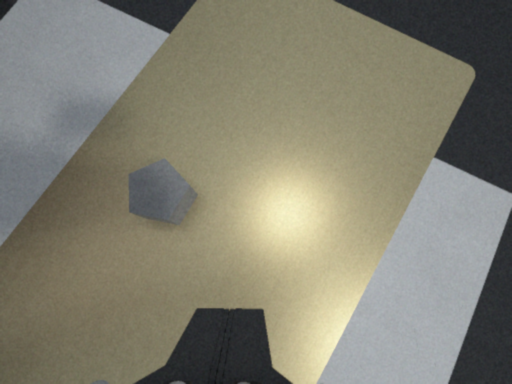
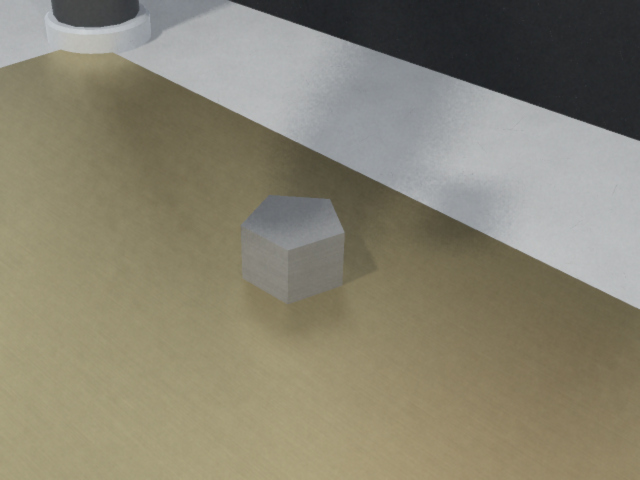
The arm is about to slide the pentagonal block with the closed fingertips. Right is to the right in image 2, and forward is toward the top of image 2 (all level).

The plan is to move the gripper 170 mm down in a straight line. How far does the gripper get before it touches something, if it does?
All the way
